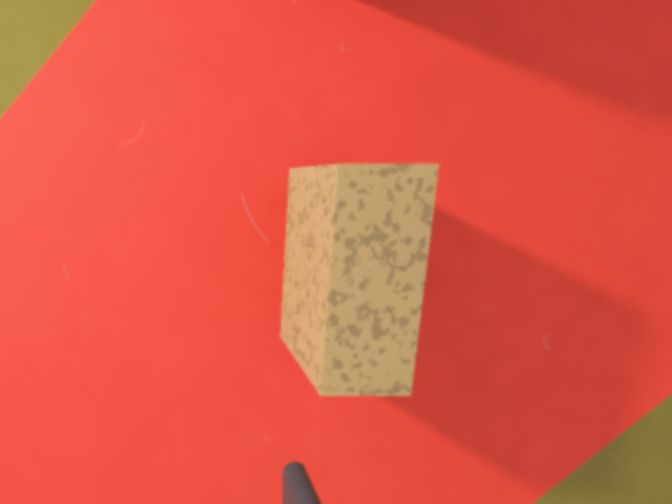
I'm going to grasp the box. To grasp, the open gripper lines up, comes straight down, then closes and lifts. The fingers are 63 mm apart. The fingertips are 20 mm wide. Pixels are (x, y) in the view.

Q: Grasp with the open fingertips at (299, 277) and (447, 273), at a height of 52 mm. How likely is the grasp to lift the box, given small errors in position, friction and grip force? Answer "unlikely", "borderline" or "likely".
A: likely
